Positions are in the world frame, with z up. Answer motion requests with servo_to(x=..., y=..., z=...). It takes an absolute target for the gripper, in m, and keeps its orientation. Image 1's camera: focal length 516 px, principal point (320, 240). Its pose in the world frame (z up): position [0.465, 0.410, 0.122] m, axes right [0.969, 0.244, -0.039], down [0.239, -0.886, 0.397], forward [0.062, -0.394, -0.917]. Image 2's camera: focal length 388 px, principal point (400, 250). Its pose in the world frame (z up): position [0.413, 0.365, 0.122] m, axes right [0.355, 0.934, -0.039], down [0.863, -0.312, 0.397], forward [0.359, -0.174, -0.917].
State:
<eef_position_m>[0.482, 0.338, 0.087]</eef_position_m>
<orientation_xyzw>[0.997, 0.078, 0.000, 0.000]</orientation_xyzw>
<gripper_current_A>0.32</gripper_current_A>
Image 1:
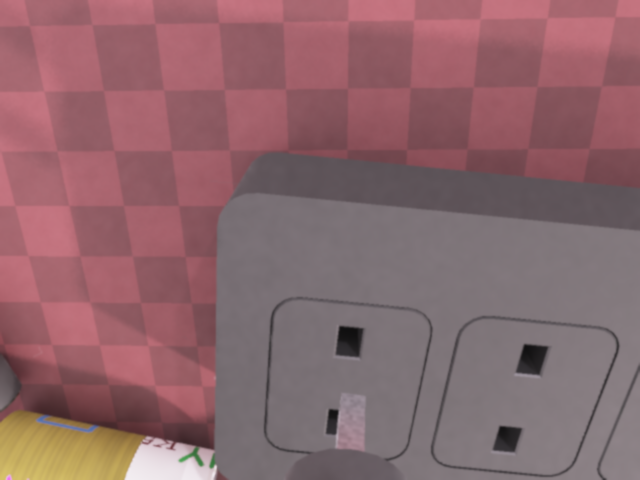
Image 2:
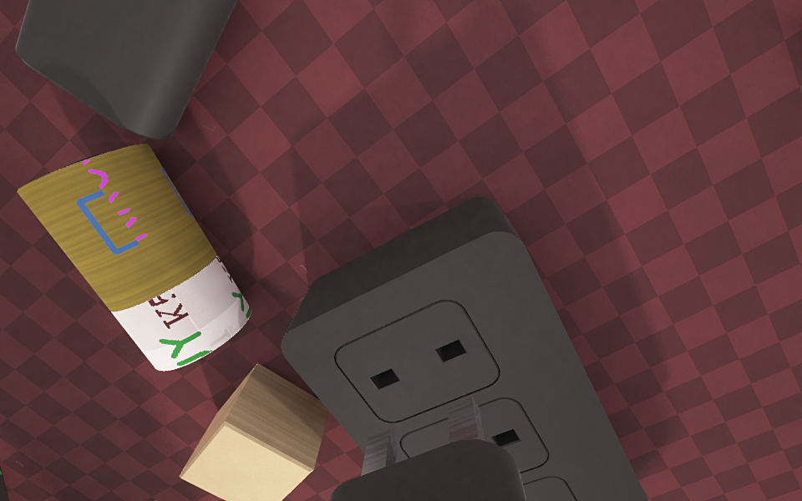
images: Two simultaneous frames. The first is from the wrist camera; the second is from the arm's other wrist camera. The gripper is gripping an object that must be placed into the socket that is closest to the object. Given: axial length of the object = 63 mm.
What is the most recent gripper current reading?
0.32 A
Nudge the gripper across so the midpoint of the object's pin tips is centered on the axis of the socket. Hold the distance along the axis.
servo_to(x=0.482, y=0.337, z=0.087)
